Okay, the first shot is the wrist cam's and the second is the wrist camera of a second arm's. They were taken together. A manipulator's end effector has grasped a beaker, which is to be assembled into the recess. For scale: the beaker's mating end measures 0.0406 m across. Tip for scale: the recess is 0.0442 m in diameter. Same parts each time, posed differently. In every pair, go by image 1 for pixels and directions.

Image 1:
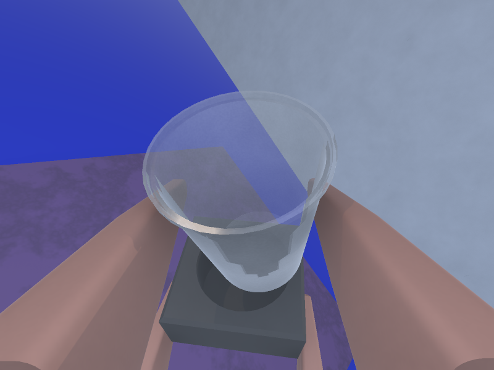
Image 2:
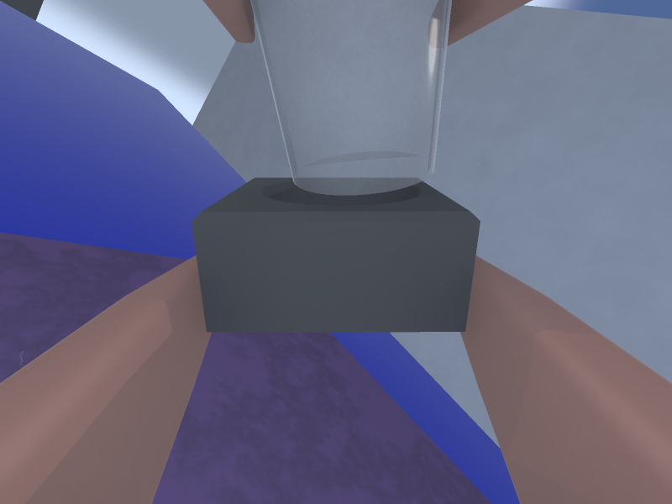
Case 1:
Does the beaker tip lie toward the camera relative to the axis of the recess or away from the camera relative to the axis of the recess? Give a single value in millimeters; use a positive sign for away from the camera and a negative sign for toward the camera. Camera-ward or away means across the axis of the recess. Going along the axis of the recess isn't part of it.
5.5
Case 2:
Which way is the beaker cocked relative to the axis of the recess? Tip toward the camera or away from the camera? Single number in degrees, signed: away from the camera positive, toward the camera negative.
8.6
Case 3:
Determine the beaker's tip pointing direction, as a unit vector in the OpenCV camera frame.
[0.12, 0.60, 0.79]

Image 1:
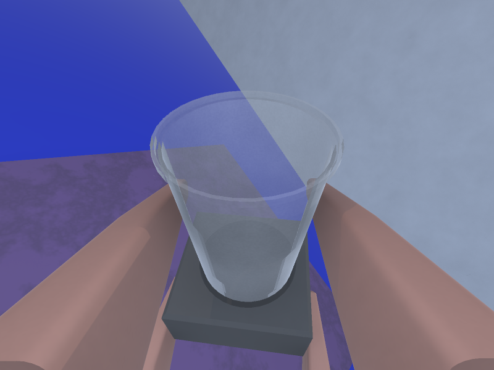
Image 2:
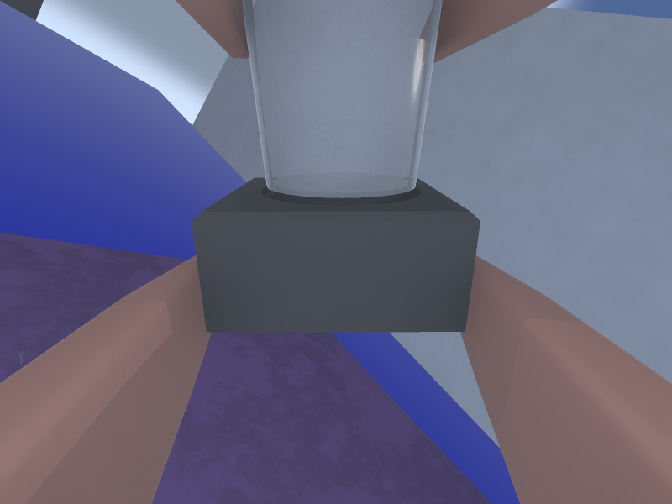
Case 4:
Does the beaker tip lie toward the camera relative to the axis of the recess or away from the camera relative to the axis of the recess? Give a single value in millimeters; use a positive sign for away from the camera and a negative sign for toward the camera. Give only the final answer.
0.0
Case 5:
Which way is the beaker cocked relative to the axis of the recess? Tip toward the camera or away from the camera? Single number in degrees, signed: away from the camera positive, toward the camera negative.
0.0
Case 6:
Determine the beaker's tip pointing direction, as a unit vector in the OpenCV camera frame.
[0.01, 0.72, 0.70]

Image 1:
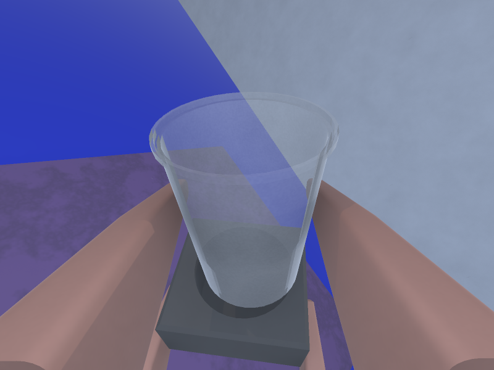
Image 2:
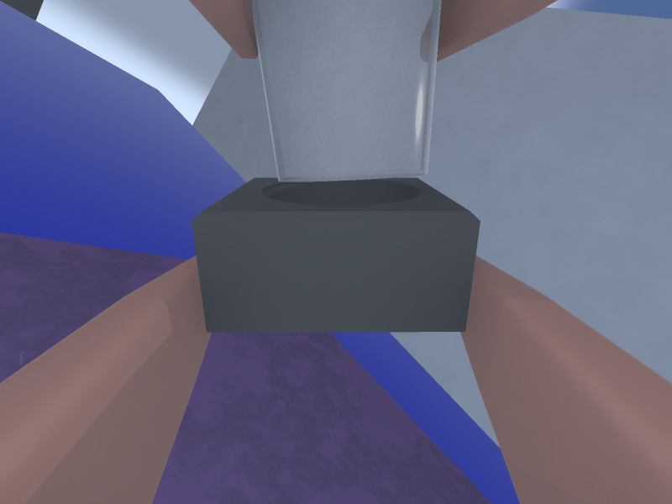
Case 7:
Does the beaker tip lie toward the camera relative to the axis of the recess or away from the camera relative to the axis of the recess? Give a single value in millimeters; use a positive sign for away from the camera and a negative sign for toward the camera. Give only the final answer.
0.1
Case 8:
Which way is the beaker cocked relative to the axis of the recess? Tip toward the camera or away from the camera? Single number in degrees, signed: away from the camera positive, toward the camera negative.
-6.2
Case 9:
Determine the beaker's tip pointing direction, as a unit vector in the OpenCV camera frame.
[0.04, 0.79, 0.62]
